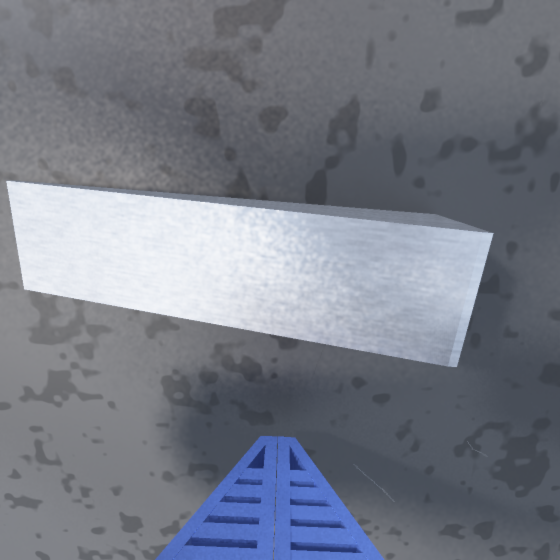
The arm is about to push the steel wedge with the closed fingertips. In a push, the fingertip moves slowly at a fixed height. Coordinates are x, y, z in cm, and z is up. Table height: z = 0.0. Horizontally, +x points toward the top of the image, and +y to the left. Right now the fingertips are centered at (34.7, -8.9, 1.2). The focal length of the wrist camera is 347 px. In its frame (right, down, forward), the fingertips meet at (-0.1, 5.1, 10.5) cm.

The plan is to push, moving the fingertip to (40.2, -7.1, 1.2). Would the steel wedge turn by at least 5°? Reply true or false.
true

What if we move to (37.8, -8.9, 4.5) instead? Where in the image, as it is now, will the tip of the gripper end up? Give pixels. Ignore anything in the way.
(272, 453)
